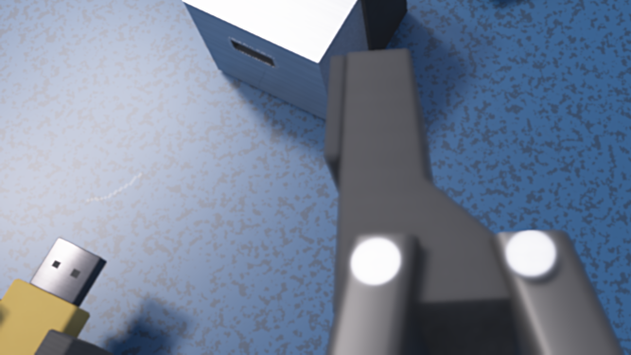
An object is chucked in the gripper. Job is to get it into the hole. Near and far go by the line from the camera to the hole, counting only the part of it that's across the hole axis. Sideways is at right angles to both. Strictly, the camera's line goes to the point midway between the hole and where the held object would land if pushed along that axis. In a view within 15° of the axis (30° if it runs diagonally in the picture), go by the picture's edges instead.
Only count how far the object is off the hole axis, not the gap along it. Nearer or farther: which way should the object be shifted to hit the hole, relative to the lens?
Nearer

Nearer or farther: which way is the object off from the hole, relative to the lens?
Farther

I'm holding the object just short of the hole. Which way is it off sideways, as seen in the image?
Left.

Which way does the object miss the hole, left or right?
left

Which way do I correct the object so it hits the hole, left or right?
right

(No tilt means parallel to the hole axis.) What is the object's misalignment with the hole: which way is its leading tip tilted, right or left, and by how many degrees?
Left, 2 degrees

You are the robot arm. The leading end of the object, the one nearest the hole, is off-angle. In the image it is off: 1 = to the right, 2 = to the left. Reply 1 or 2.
2
